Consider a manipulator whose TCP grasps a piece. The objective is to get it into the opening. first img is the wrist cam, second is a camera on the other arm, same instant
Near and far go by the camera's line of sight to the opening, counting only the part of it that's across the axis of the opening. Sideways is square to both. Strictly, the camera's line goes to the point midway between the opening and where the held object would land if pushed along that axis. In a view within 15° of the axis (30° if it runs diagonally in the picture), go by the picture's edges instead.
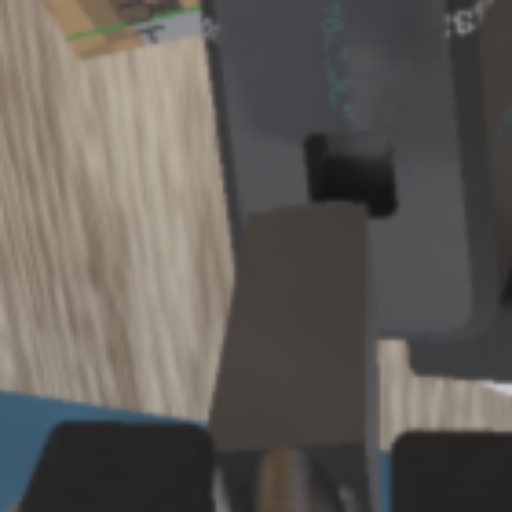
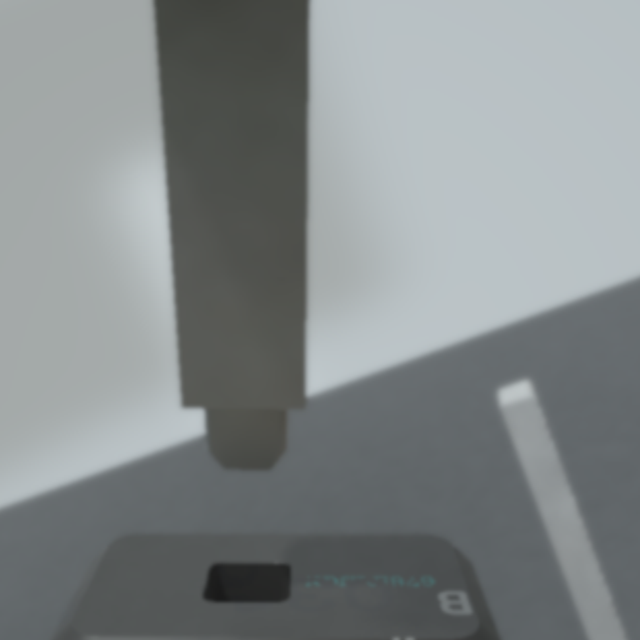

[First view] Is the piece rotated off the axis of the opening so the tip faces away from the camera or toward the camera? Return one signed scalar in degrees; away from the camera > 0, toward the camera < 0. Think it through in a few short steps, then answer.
Tip at (316, 231)
30 mm back along its center line: (297, 471)
If it were straight, that would be at (170, 482)
The difference has a component of 67.2 px toward the camera
At about 16.51 px/mm, that's 67.2 / 16.51 = 4.1 mm
Its back end leans asin(4.1 / 30) = 8° that way, so its tip points away from the camera
Answer: +8

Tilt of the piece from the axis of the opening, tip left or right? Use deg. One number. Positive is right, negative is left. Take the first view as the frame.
-10
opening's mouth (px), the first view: (350, 175)
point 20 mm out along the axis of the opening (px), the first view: (277, 300)
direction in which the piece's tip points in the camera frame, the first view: [0.05, -0.23, 0.97]
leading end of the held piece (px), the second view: (248, 456)
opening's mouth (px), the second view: (248, 581)
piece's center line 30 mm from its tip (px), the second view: (237, 26)
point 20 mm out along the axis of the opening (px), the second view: (240, 333)
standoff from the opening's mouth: 10.5 mm
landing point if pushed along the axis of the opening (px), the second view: (252, 582)
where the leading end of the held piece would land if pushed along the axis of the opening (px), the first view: (351, 171)
